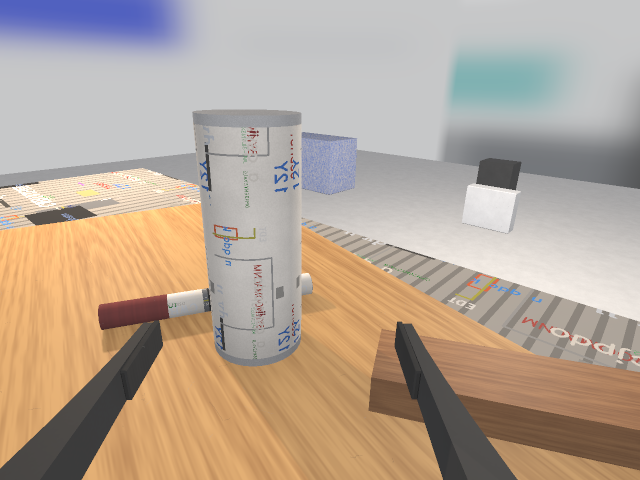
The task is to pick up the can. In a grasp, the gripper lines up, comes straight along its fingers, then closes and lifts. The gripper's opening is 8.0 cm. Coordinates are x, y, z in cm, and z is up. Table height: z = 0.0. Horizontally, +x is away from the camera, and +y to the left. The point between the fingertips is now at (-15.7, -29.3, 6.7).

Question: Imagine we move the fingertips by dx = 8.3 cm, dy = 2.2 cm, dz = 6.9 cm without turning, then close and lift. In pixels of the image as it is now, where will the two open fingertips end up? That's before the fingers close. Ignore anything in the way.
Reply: (162, 106) and (331, 109)

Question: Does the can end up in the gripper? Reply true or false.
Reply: true
